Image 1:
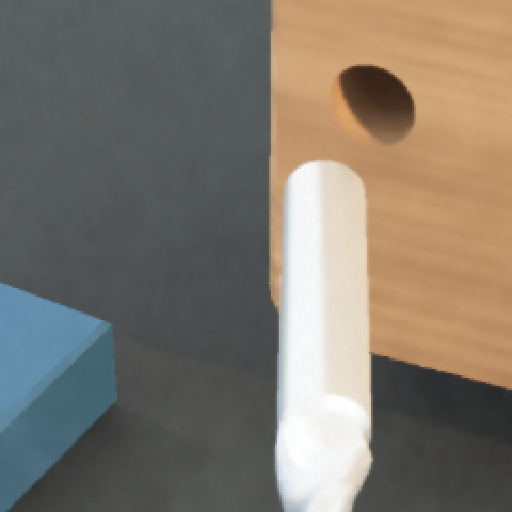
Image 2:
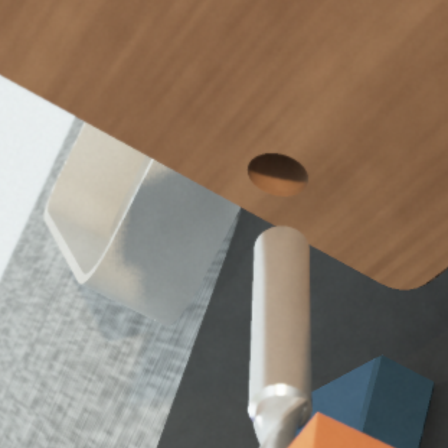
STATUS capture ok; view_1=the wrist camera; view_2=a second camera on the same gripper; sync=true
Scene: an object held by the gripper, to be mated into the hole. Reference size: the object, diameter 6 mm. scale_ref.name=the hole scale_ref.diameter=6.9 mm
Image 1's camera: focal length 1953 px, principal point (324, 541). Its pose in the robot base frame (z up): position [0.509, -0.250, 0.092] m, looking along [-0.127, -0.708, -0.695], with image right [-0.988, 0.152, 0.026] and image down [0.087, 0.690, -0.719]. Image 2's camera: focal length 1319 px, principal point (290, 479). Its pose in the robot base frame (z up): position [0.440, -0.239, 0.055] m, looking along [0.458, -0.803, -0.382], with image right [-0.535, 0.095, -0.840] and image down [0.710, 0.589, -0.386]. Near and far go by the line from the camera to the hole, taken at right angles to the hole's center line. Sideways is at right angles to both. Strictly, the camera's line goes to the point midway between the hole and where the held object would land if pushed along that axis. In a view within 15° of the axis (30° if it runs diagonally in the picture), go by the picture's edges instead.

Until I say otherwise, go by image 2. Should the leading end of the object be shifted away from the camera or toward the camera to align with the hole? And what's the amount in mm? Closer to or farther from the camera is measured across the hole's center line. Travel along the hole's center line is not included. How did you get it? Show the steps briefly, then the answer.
Image 2: leading end at (281, 246), hole at (277, 175)
Image 1: leading end at (324, 191), hole at (372, 106)
Let g be the gap along the axis, d the offset away from image 2's camera, and s the offset to the right in image 2
s ≈ 2.3 mm
In image 2 it looks 7.3 mm out along the axis: 0.76 g + 0.65 d - 0.01 s = 7.3
In image 1 it looks 0.7 mm across the axis (right is positive): -0.65 d + 0.76 s = 0.7
Solving: g = 8.3 mm, d = 1.6 mm
Answer: 1.6 mm toward

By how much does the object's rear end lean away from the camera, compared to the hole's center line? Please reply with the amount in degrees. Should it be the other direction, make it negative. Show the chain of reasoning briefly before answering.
If it were straight, the object would be seen about 52° from end-on
It's seen about 33° from end-on
Its rear end leans 52 - 33 = 19° toward the camera, so its leading end points away from the camera
Answer: -19

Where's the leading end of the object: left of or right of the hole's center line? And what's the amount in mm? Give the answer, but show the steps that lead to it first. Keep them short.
Leading end at (281, 246), hole at (277, 175)
Gap along the axis ≈ 8.2 mm
Pushed straight in, it lands at (295, 189)
Its miss has a component of 20.6 px right
Scale that way ≈ 8.99 px/mm
Offset = 20.6 / 8.99 = 2.3 mm
Answer: 2.3 mm right

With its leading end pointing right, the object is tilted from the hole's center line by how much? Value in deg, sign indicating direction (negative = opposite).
-7
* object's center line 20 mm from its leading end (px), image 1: (324, 359)
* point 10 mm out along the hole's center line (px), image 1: (324, 174)
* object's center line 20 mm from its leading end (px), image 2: (280, 360)
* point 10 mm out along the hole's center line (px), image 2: (260, 245)
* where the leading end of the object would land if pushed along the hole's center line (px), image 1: (362, 135)

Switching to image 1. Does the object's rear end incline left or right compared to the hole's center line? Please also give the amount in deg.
18 degrees right

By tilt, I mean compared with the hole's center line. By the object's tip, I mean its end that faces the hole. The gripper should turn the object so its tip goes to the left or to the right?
So the tip goes to the right.
